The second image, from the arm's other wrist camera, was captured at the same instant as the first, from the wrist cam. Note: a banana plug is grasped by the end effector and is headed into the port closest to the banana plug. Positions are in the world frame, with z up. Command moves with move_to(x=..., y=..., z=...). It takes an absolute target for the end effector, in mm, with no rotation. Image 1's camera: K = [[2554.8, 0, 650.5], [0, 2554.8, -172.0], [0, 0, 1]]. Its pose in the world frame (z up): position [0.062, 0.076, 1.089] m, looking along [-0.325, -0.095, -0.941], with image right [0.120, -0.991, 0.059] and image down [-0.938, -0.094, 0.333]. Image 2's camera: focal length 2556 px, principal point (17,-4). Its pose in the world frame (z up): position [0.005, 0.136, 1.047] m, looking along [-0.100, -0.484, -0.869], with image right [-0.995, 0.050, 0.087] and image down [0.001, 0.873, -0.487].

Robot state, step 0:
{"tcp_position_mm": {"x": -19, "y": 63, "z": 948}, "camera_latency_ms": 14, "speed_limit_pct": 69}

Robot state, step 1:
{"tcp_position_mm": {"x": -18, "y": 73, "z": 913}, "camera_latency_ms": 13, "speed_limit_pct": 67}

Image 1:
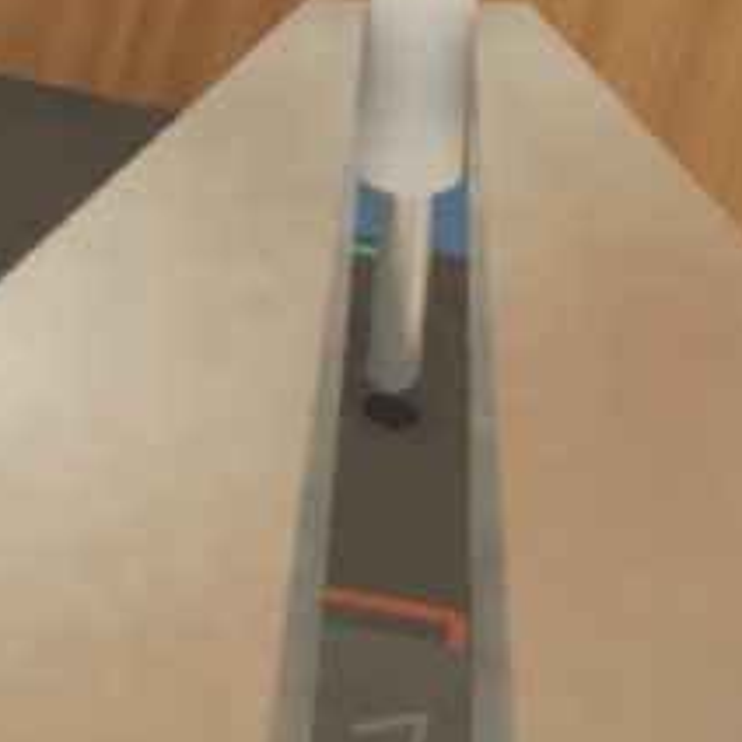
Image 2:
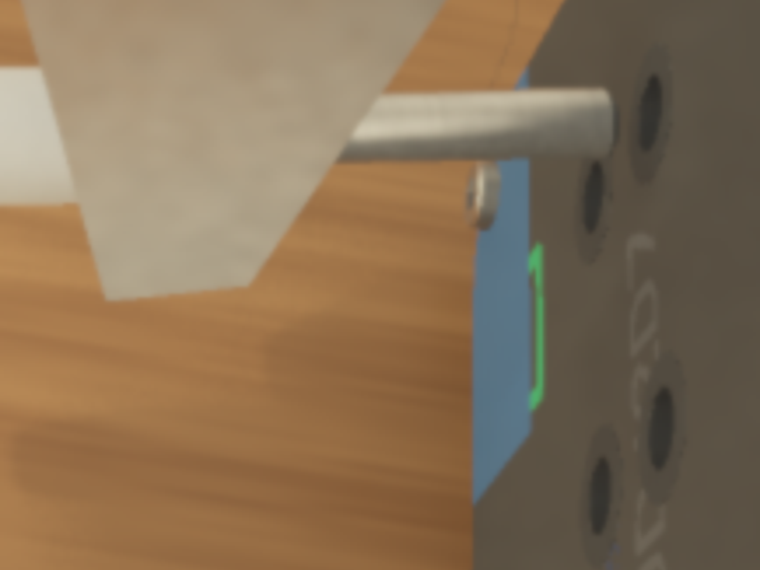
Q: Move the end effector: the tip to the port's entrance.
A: move_to(x=-20, y=73, z=914)
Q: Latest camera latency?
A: 13 ms
